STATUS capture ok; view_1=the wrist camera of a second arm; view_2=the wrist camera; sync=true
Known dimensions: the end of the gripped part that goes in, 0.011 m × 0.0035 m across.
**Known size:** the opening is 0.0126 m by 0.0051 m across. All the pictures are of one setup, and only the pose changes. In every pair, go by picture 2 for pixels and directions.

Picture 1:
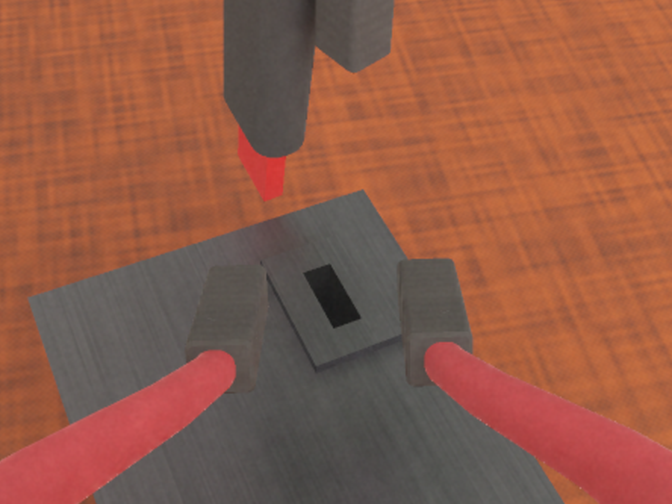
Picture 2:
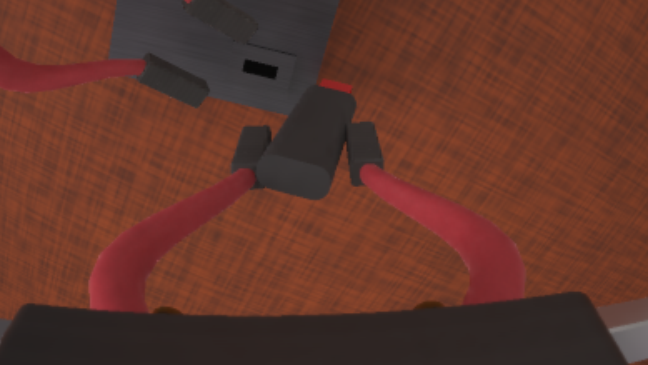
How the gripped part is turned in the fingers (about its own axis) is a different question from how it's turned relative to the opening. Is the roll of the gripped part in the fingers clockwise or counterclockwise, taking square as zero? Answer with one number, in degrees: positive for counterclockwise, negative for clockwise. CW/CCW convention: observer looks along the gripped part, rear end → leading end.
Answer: -13
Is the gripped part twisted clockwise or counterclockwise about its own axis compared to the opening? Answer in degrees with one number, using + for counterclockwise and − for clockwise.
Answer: 4
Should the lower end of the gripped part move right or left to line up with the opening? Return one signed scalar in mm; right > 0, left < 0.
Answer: -28.5
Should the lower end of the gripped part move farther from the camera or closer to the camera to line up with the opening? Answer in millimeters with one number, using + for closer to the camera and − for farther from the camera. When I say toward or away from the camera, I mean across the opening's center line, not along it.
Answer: 3.9
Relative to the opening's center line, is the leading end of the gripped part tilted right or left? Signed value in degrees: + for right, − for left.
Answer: 11
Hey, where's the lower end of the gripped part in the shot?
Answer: [337, 86]

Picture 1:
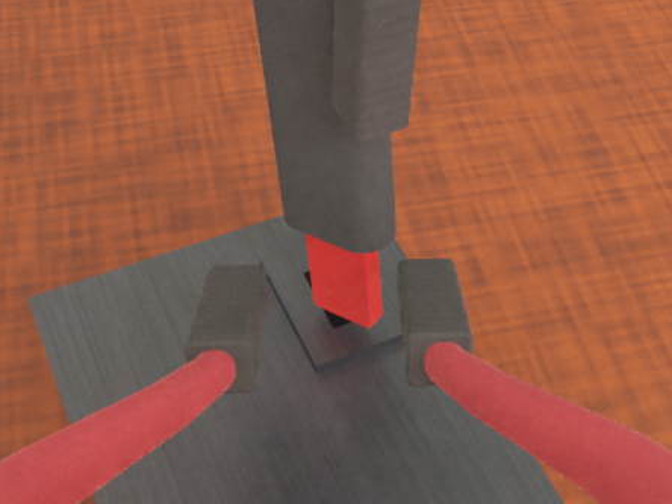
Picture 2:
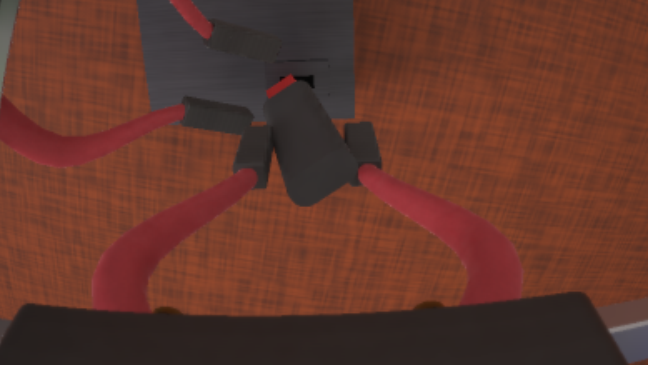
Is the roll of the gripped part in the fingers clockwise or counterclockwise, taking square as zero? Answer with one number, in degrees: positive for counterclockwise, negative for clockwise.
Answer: 30
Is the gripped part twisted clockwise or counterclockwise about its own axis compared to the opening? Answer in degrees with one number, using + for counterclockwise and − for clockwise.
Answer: 30
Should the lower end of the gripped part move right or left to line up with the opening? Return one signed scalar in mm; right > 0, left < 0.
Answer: 5.7
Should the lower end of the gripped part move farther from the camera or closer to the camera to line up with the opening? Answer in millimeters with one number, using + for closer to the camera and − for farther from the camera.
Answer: 1.4
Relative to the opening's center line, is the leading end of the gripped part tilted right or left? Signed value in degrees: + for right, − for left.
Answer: -11
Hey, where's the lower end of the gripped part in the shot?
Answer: [281, 85]

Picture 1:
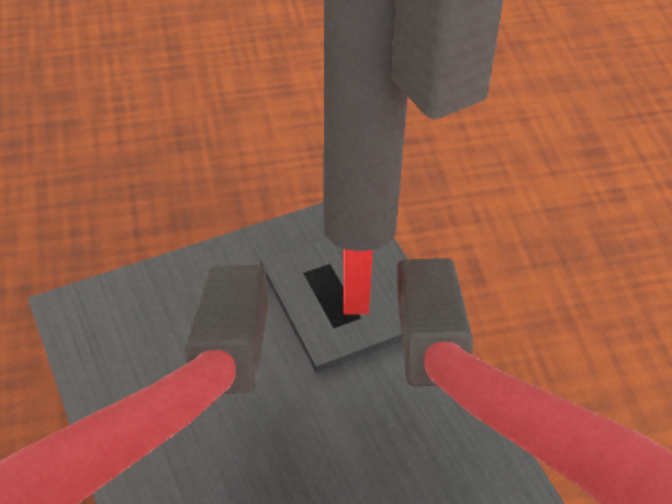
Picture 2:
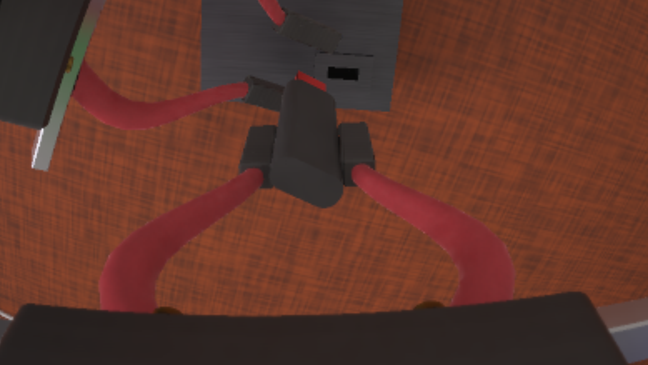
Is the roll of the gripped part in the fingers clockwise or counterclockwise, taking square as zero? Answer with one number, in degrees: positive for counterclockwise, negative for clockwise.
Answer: -30
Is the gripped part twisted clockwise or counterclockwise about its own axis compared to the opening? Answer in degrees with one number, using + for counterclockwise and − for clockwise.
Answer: -24
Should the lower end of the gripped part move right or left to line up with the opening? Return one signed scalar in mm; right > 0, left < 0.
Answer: 12.9
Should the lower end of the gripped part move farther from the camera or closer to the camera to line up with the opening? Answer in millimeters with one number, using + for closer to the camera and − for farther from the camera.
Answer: -4.4
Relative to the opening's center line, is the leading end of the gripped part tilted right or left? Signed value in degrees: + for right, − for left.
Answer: 0
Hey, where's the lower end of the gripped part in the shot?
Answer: [309, 81]

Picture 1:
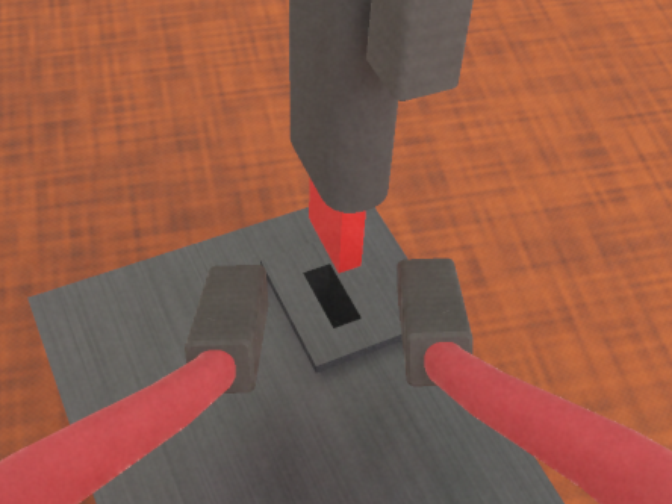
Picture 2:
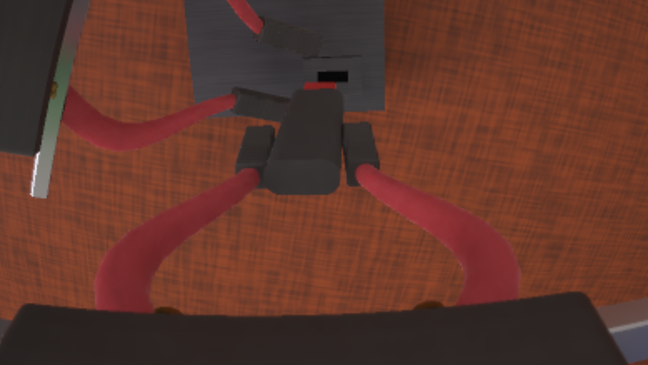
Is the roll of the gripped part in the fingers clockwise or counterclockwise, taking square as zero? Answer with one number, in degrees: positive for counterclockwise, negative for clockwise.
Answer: 0
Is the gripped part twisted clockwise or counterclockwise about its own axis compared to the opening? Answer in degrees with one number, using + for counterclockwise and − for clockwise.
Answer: 0
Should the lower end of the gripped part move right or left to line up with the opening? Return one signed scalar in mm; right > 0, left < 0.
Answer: 5.0
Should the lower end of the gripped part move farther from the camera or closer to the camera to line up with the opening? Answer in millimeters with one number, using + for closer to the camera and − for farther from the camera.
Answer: -2.2
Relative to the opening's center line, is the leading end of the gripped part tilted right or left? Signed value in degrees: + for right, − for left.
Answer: 4
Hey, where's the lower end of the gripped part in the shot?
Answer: [320, 86]

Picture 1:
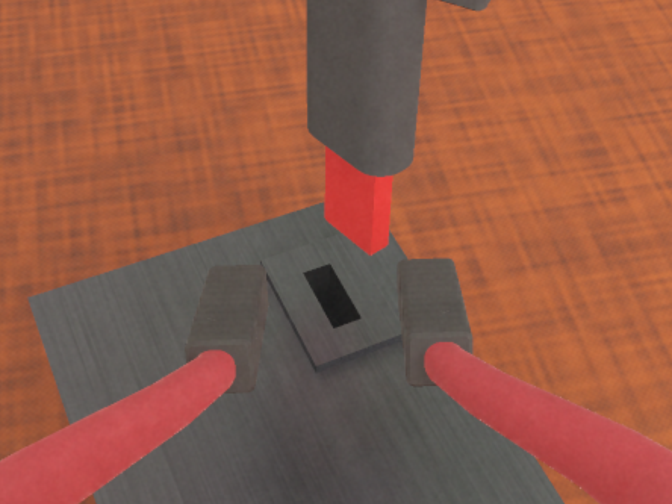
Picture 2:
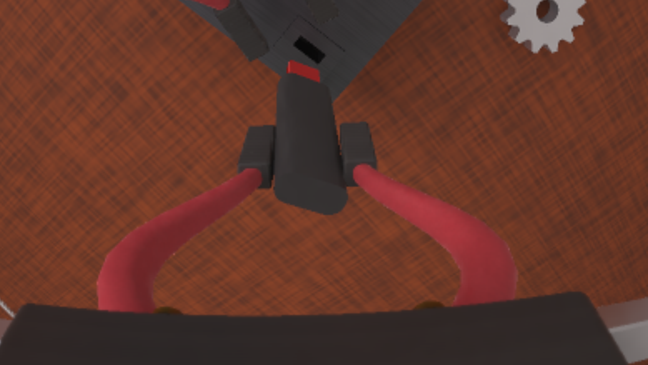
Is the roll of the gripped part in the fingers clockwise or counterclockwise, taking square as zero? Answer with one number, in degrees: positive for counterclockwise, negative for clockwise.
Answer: -25
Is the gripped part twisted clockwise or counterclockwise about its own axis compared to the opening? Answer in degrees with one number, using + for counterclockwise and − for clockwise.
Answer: 16
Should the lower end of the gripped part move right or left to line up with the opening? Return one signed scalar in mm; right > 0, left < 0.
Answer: 2.1
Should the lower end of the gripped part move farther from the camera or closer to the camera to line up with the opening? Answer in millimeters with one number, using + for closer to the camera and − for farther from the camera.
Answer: 3.6
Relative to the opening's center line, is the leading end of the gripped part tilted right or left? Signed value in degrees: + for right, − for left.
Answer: -3
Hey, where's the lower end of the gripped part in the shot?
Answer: [302, 68]
